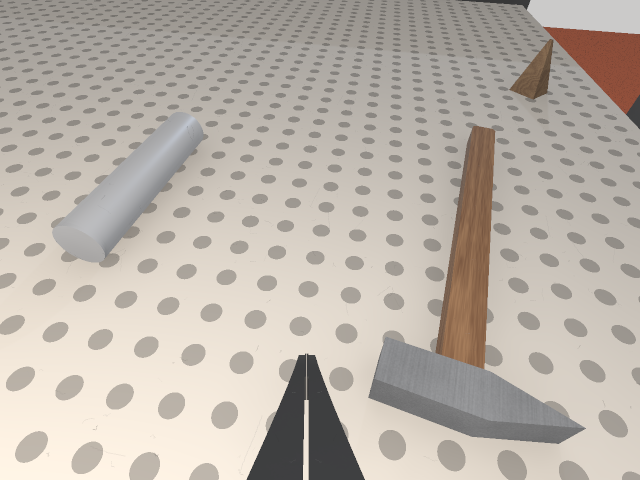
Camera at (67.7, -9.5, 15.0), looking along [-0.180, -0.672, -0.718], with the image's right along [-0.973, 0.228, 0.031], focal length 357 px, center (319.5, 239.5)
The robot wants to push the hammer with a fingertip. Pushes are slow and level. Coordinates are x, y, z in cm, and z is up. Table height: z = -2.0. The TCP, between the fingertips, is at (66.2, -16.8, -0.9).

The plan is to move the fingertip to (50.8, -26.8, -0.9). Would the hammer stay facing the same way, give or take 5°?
No
